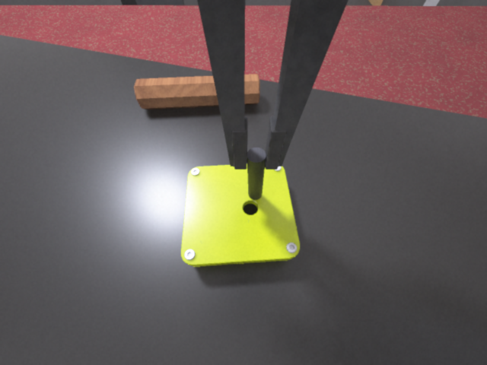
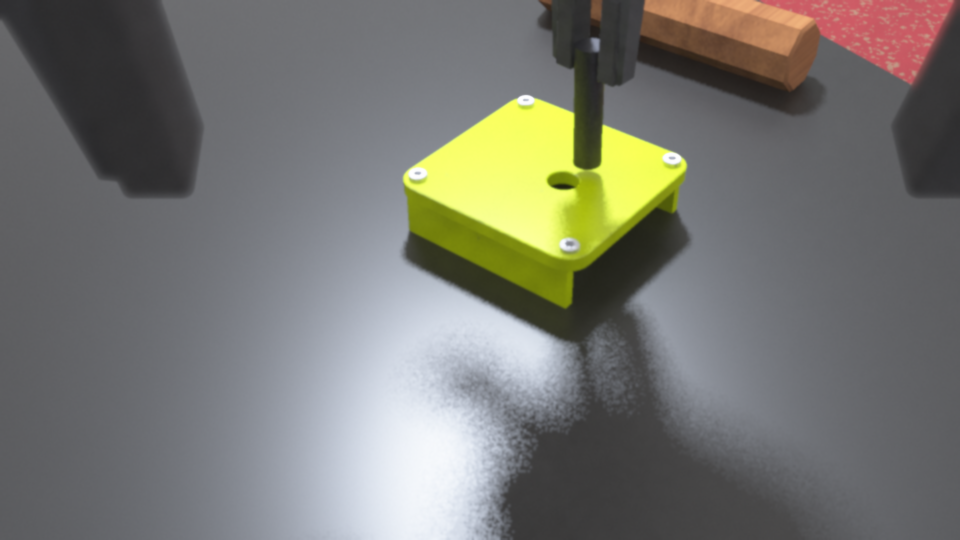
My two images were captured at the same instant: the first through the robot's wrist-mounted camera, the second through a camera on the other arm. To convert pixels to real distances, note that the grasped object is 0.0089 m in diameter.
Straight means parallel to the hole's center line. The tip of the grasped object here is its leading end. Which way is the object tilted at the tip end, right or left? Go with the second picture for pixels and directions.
Right
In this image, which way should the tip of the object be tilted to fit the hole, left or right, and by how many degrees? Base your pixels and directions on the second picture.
Left, 2 degrees
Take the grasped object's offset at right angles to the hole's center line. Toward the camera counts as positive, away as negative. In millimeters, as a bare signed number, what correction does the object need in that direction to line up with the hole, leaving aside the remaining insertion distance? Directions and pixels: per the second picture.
4
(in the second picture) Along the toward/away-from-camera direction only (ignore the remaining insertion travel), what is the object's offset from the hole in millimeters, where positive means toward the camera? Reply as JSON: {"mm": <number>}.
{"mm": -4}
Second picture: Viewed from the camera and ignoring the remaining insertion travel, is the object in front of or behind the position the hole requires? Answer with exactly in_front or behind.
behind
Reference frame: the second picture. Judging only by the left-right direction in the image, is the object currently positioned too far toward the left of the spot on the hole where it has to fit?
No
